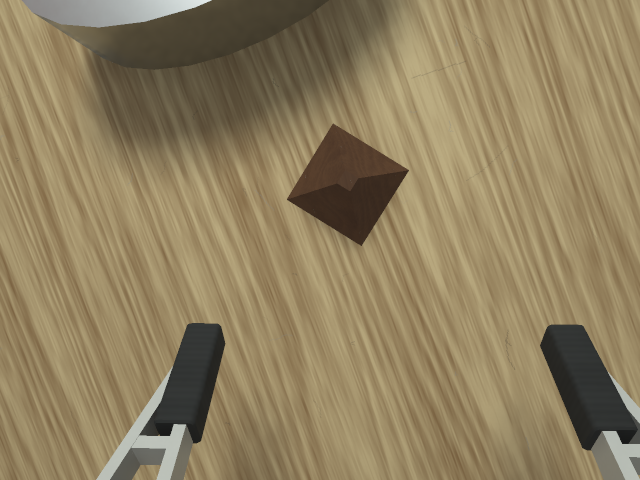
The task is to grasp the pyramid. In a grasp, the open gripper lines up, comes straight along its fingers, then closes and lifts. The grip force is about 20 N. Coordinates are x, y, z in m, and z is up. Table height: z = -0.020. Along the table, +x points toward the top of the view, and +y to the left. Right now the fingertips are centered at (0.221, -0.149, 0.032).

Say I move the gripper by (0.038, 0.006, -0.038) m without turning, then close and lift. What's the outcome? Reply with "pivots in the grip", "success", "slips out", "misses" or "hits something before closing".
slips out
